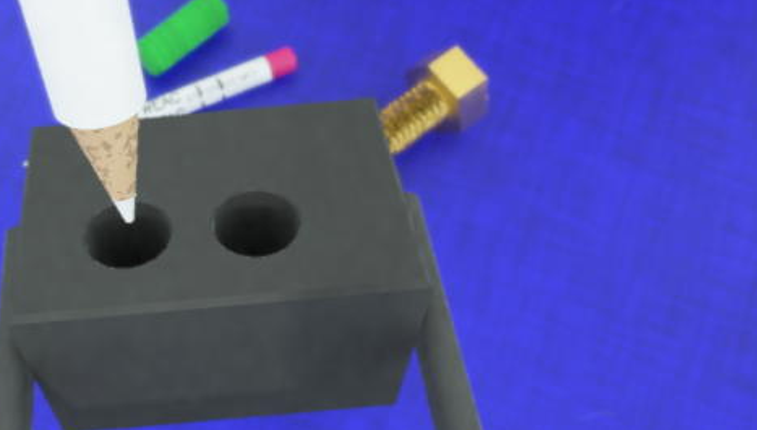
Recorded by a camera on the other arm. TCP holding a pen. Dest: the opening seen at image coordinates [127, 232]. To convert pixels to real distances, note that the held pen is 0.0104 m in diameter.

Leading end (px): (129, 219)
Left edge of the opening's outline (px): (84, 242)
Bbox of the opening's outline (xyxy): [83, 200, 170, 267]
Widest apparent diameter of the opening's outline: 88 px
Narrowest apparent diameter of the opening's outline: 66 px
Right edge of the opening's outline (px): (169, 223)
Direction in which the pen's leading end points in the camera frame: [0.10, 0.69, 0.72]
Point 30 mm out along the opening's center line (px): (87, 66)
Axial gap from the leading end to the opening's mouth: 1.24 cm
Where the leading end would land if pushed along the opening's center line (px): (142, 276)
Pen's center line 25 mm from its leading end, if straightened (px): (92, 56)

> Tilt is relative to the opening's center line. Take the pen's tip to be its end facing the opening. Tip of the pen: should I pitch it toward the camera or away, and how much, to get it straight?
Away, 8°

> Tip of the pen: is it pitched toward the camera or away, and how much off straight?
Toward, 8°

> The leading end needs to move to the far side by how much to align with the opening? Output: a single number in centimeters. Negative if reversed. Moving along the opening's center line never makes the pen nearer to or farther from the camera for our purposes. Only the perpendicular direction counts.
+0.89
